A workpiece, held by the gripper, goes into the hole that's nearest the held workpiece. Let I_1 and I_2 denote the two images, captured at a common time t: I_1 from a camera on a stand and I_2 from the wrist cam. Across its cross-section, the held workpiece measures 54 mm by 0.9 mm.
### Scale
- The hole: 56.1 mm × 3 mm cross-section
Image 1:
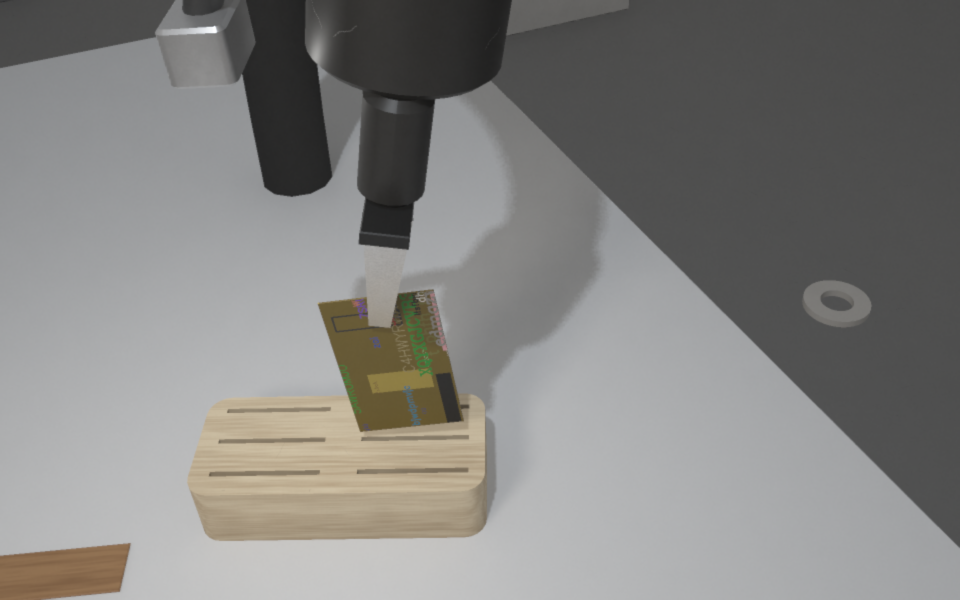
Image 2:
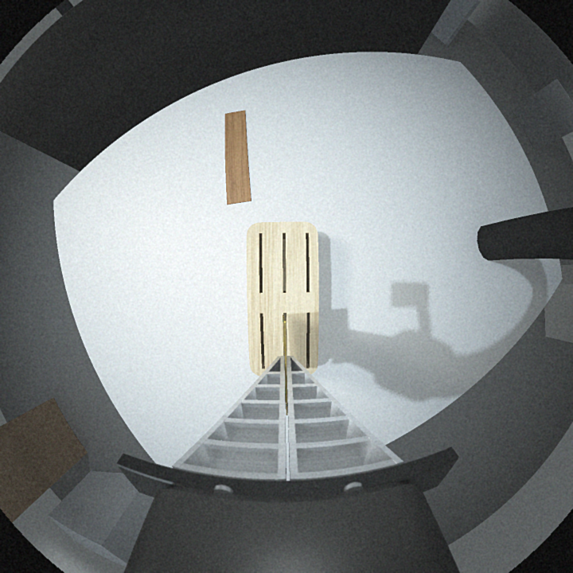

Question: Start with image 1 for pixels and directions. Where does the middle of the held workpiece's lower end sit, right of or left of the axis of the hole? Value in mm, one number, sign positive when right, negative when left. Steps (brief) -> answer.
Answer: Leading end at [411, 426], hole at [415, 438]
Gap along the axis ≈ 10.6 mm
Pushed straight in, it lands at [413, 440]
Its miss has a component of 2.0 px left
Scale that way ≈ 1.93 px/mm
Offset = 2.0 / 1.93 = 1.0 mm
=> -1.0
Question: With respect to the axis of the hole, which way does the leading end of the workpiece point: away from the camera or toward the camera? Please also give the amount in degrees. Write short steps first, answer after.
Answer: If it were straight, the workpiece would be seen about 43° from end-on
It's seen about 45° from end-on
Its tail end leans 45 - 43 = 2° away from the camera, so its leading end points toward the camera
=> 2° toward
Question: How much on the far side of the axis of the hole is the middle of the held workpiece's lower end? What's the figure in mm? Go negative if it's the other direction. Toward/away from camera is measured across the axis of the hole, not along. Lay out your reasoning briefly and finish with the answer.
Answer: Image 1: leading end at [411, 426], hole at [415, 438]
Image 2: leading end at [283, 344], hole at [285, 341]
Let g be the gap along the axis, d the offset away from image 1's camera, and s the offset to the right in image 1
s ≈ -1.0 mm
In image 1 it looks 6.1 mm out along the axis: 0.67 g + 0.74 d = 6.1
In image 2 it looks -1.5 mm across the axis (right is positive): 0.99 d + 0.14 s = -1.5
Solving: g = 10.6 mm, d = -1.4 mm
=> -1.4
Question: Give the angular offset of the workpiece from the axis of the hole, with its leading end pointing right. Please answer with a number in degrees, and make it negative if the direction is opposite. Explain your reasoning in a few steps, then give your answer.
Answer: Leading end at [411, 426]
50 mm back along its center line: [391, 354]
If it were straight, that would be at [403, 355]
The difference has a component of 11.9 px left
At about 2.1 px/mm, that's 11.9 / 2.1 = 5.7 mm
Its tail end leans asin(5.7 / 50) = 7° that way, so its leading end points right
=> 7
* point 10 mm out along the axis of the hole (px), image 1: [413, 424]
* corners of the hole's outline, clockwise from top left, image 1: [361, 436], [469, 434], [469, 439], [361, 441]
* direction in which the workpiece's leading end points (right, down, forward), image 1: [0.15, 0.77, 0.62]
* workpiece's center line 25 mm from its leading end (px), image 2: [284, 349]
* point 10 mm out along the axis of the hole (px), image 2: [285, 344]
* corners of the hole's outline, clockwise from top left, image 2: [283, 312], [286, 312], [287, 368], [284, 368]
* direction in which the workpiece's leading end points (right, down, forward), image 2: [-0.03, 0.08, 1.00]
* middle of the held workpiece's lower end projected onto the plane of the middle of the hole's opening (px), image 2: [283, 341]
